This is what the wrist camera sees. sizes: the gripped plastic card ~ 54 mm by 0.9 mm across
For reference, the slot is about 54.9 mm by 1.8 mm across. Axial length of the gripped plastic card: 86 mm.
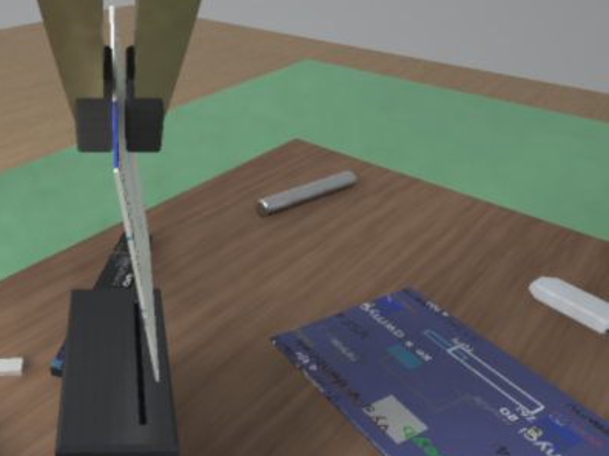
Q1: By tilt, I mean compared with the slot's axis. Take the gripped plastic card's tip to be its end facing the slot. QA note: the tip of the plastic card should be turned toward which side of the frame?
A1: Left
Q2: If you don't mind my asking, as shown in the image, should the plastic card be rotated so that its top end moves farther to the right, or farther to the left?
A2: Its top end should move 7° farther to the right.
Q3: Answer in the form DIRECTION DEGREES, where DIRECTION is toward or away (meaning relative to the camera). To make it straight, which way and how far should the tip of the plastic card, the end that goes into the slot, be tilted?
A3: toward 18
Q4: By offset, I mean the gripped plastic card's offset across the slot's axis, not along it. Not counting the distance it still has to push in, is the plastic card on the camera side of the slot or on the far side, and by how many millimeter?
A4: On the far side, 6.6 mm.
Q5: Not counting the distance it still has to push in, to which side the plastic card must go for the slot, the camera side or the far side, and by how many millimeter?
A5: To the camera side, 6.6 mm.
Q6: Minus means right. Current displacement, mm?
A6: -3.6 mm
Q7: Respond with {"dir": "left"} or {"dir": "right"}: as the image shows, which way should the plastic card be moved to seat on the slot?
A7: {"dir": "left"}
